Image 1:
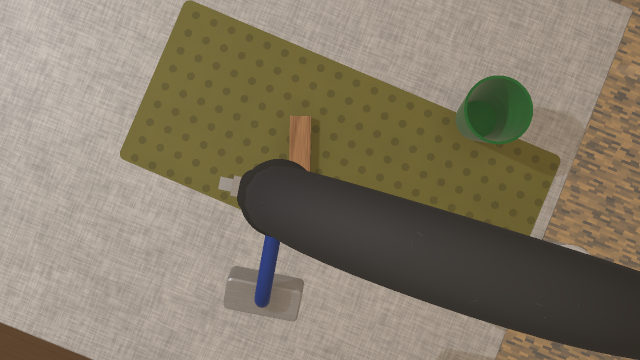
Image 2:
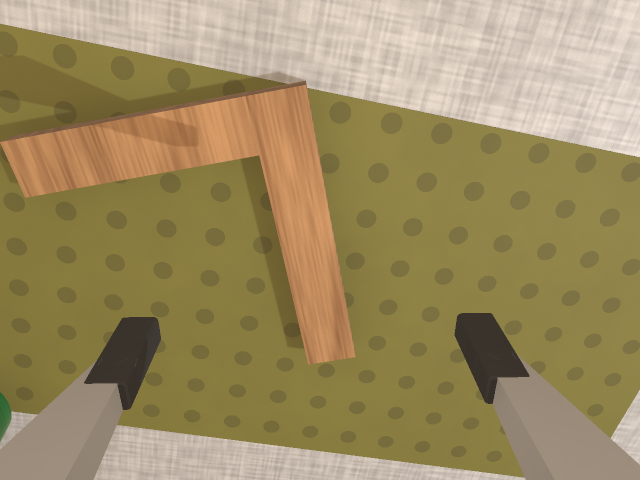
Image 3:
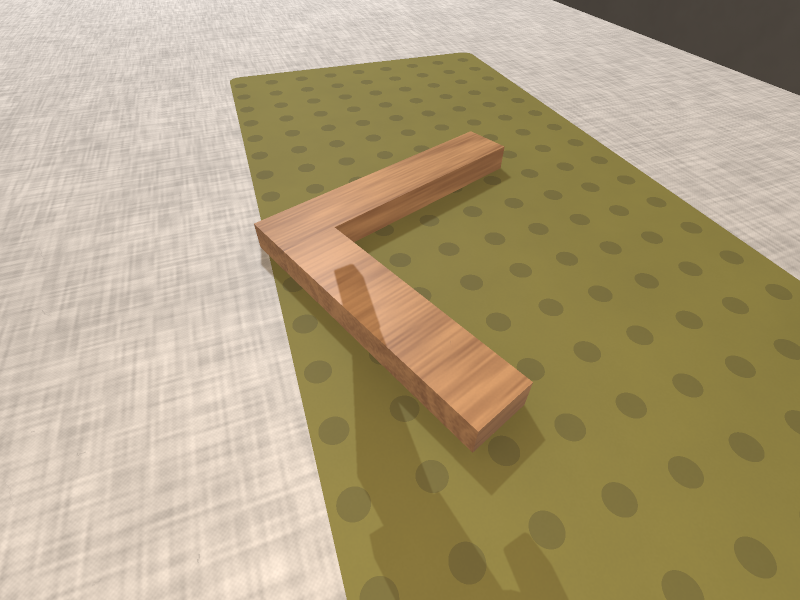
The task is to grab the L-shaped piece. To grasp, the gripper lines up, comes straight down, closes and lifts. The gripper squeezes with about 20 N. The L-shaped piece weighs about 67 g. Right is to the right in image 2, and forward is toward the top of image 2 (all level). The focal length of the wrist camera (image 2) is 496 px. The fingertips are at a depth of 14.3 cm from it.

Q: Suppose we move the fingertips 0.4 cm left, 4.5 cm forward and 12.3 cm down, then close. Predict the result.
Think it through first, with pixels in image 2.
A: Open fingertips: (208, 96) and (387, 96)
Their height above the table: 0.6 cm
Way in: a finger hits the L-shaped piece at (184, 107).
Answer: A finger hits the L-shaped piece on the way in.

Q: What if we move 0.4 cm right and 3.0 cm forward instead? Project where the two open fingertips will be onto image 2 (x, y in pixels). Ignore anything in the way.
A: (158, 232) and (481, 230)

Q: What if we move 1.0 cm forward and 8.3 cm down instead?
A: (208, 197) and (405, 196)

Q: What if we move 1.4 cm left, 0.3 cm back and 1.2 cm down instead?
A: (124, 316) and (398, 313)

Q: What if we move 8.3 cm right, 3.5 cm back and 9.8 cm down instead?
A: (388, 269) and (557, 267)

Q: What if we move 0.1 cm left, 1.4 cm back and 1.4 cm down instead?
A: (175, 339) and (437, 335)

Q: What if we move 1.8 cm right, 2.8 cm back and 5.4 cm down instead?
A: (250, 307) and (456, 305)

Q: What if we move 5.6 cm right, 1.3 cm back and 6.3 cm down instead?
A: (341, 264) and (544, 262)
